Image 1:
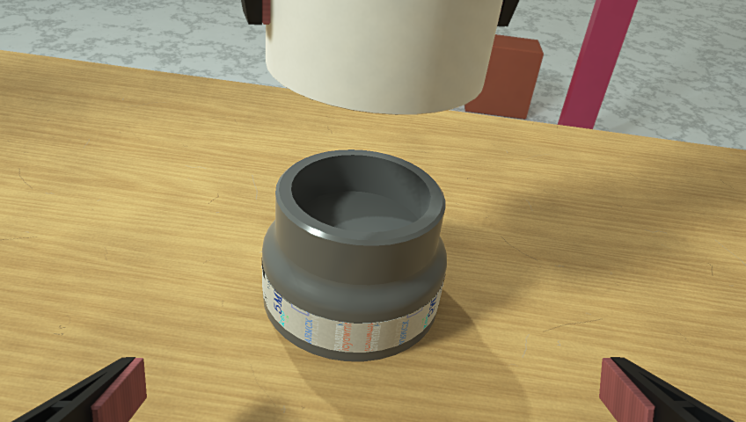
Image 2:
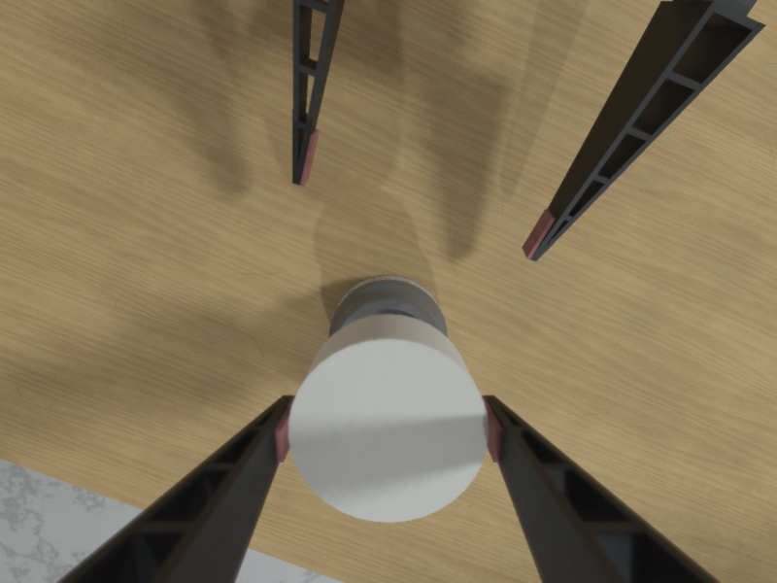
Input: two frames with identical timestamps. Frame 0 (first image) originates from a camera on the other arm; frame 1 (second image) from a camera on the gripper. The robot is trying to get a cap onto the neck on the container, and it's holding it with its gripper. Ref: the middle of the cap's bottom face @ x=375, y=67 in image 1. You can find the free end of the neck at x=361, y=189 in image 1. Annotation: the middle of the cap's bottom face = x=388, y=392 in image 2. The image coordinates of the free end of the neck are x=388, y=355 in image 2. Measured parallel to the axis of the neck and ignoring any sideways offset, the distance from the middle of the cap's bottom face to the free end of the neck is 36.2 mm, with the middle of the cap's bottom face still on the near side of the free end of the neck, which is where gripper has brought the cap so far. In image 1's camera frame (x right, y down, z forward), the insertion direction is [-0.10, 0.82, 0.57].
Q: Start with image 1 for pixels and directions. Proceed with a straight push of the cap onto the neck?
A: Yes. It's lined up and straight, so guide it straight on.
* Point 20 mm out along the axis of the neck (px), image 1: x=368, y=126
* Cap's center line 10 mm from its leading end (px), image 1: x=380, y=27
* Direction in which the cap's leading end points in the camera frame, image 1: [-0.10, 0.82, 0.57]
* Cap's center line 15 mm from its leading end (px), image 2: x=388, y=414
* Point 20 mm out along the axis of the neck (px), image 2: x=389, y=373
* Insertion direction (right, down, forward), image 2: [-0.01, -0.19, 0.98]
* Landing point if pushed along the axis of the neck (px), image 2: x=387, y=354
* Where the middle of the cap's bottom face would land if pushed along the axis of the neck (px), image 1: x=363, y=189
